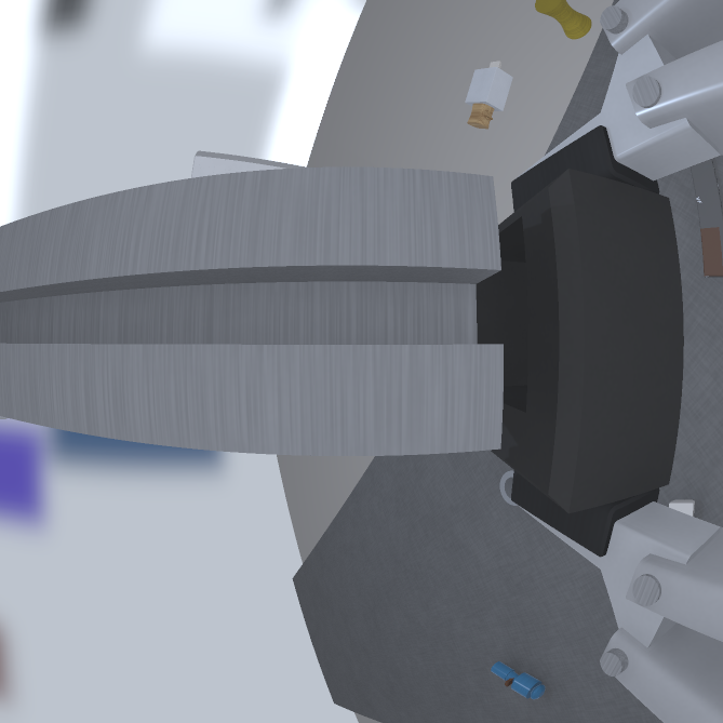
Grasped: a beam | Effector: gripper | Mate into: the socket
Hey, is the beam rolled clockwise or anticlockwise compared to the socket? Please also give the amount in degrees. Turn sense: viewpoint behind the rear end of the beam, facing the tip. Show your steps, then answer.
Across its tip, its midline runs from (457, 220) to (460, 421)
Matched to the socket, that would run from (458, 219) to (460, 421)
So it's rolled about 1° anticlockwise
So: anticlockwise, 1°

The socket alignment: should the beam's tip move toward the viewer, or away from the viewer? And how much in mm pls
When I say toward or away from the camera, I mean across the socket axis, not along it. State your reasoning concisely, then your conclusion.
Tip at (461, 318), socket at (491, 318)
Gap along the axis ≈ 10.5 mm
Pushed straight in, it lands at (525, 320)
Its miss has a component of 34.1 px toward the viewer
Scale that way ≈ 2.34 px/mm
Offset = 34.1 / 2.34 = 14.6 mm
So: away, 14.6 mm

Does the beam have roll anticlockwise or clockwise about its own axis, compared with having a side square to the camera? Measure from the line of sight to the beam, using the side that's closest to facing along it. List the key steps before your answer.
Across its tip, its midline runs from (457, 220) to (460, 421)
Square to the camera, that would run from (460, 218) to (458, 419)
So it's rolled about 5° anticlockwise
So: anticlockwise
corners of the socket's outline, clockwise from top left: (465, 258), (521, 216), (526, 412), (466, 387)
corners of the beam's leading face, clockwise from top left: (493, 176), (500, 449), (437, 405), (436, 247)
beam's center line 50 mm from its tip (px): (139, 320)
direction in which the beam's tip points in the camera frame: [1.00, 0.00, 0.06]
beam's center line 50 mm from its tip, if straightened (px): (139, 320)
